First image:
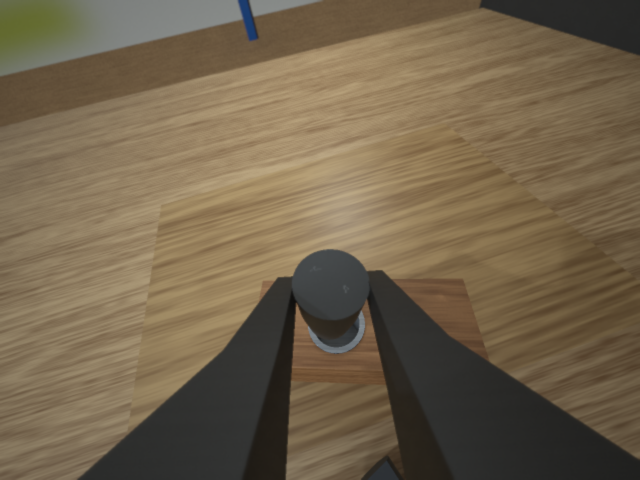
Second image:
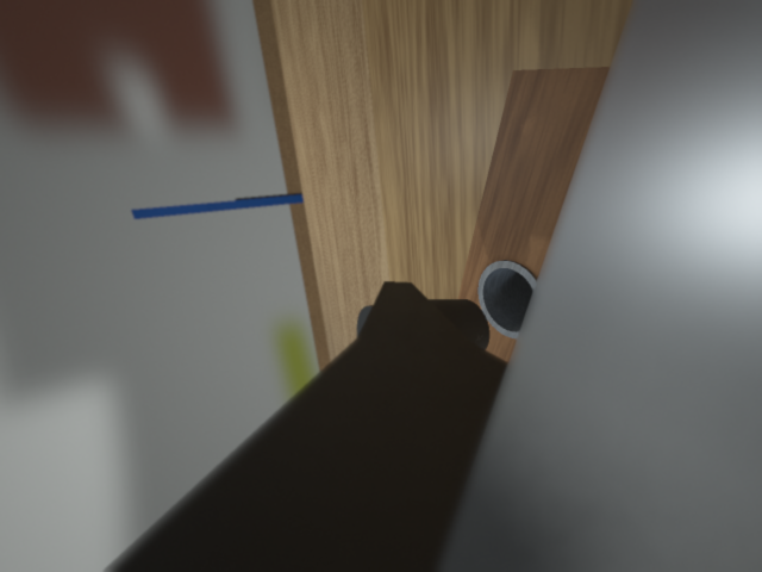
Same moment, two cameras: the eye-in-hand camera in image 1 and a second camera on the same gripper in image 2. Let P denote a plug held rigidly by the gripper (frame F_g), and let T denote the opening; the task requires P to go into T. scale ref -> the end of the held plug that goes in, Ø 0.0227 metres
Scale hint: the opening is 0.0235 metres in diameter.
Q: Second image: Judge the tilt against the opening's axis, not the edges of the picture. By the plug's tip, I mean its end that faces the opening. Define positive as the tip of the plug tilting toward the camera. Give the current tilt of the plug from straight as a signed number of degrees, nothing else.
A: -4.3

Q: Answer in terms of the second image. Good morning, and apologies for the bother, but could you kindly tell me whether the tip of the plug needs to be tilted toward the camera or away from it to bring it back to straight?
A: Toward

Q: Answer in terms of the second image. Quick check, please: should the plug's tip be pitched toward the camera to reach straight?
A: Yes

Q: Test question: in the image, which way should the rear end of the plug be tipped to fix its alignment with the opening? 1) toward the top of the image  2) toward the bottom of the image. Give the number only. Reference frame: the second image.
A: 2

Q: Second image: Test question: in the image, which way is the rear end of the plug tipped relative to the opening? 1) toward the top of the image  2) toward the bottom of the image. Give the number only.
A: 1

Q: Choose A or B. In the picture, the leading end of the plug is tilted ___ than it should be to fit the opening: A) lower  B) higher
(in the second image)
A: A

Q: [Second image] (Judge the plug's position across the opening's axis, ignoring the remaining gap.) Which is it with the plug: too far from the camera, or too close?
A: Too close to the camera, 1.9 mm.

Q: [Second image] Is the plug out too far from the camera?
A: No

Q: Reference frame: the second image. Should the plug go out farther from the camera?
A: Yes

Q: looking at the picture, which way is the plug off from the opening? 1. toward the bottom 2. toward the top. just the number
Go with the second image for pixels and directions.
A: 1
